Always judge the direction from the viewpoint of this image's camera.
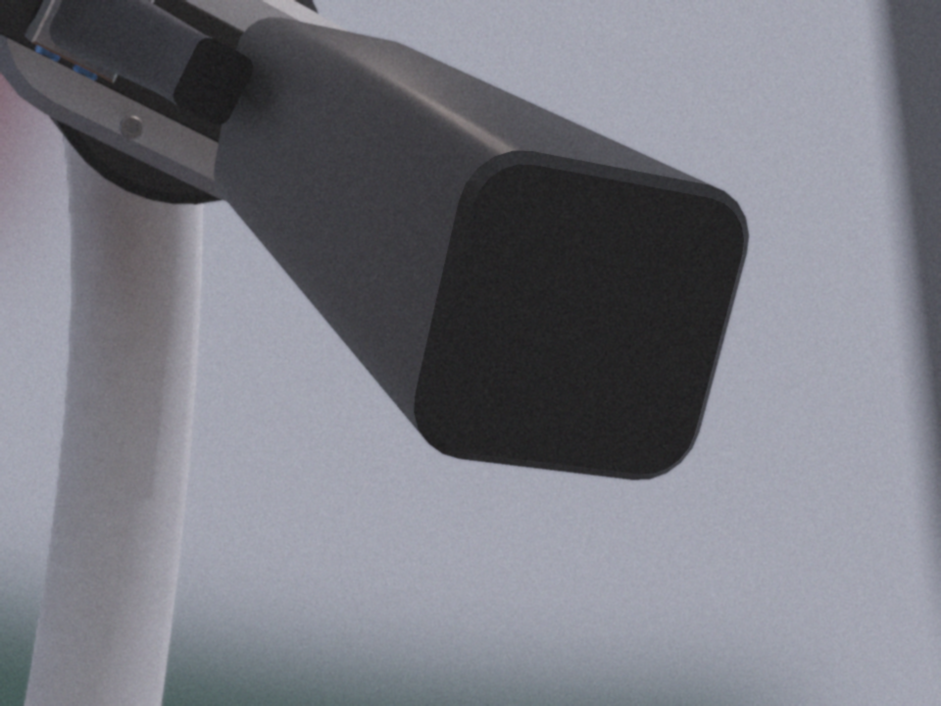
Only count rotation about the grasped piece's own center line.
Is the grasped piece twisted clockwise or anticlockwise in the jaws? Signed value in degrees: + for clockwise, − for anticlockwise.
-16
